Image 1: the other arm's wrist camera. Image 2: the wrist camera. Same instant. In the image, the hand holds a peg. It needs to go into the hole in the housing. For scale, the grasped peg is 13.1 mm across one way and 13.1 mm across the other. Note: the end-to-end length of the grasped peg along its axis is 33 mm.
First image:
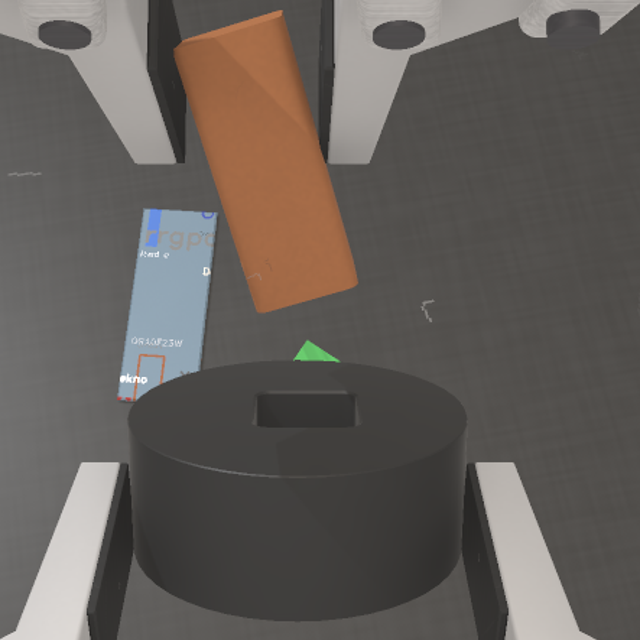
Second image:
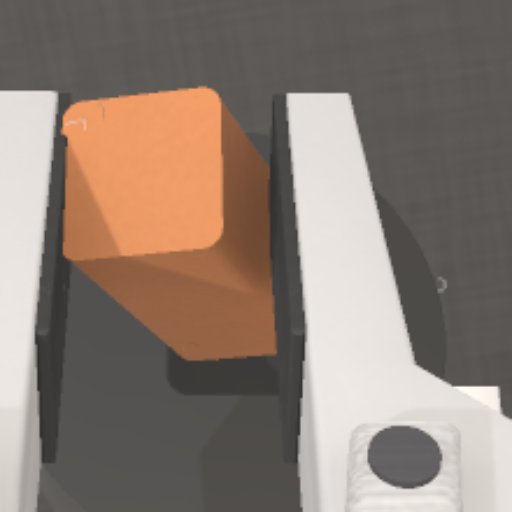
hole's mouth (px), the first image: (306, 408)
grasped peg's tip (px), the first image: (306, 284)
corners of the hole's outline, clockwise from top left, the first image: (256, 391), (355, 391), (360, 426), (252, 426)
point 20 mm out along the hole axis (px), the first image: (306, 262)
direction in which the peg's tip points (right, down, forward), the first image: [0.28, 0.89, 0.35]
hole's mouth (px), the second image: (237, 325)
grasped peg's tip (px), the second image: (243, 287)
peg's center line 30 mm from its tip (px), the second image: (150, 183)
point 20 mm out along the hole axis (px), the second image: (244, 253)
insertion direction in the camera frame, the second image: [-0.02, 0.53, 0.85]
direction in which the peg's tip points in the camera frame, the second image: [0.26, 0.45, 0.85]
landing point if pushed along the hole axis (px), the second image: (236, 347)
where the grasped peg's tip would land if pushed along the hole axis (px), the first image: (306, 414)

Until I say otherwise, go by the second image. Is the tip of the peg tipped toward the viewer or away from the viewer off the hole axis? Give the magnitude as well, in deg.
away, 6 deg

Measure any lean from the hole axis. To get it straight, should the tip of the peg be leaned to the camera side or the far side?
Lean it 6° to the camera side.

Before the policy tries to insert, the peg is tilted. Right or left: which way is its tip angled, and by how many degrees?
Right, 16 degrees

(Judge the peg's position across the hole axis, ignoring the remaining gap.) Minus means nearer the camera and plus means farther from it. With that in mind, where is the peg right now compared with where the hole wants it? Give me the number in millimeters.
-2 mm

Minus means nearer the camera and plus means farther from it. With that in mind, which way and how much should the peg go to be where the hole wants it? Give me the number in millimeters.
+2 mm

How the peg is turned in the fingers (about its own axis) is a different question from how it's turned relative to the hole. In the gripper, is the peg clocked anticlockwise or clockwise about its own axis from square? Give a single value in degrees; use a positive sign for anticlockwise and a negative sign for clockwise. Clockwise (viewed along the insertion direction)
+1

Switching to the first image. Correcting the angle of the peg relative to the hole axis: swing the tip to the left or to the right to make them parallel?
left
